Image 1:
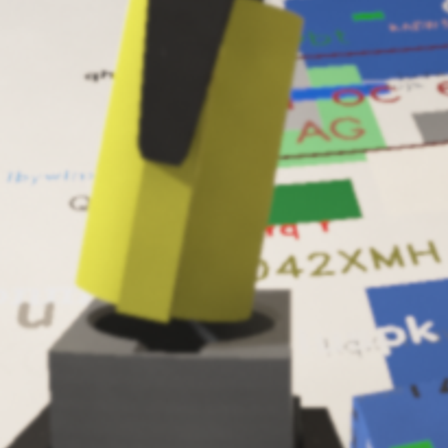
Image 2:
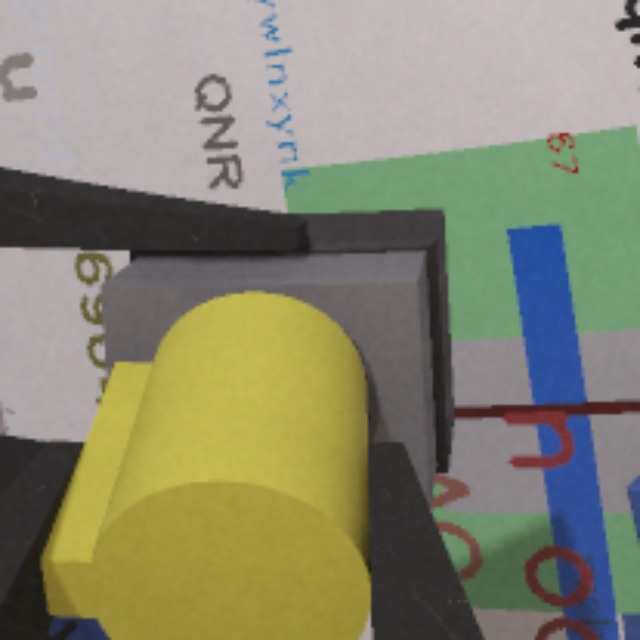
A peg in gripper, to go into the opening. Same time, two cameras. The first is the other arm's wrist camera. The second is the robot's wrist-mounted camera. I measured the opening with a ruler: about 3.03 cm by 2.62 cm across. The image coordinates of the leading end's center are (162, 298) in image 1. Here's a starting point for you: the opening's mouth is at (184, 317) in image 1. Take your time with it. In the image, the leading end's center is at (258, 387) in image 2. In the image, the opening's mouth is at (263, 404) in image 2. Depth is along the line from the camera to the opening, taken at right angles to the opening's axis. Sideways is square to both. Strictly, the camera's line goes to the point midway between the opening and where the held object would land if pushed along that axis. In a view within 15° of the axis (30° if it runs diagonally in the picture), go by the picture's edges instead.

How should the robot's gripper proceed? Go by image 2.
Tilt the peg's tail end 10.1° left and 6.2° to the near side, pivoting on its leading end. Shift the peg 1.6 mm right and 2.6 mm to the far side. Then slide it straight in.
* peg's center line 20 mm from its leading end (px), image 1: (187, 165)
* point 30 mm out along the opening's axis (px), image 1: (181, 113)
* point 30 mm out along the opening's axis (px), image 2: (214, 488)
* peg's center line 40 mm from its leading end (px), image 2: (232, 572)
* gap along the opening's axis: 2.8 mm
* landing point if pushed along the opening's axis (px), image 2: (262, 381)
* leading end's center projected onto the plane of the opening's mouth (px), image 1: (163, 317)
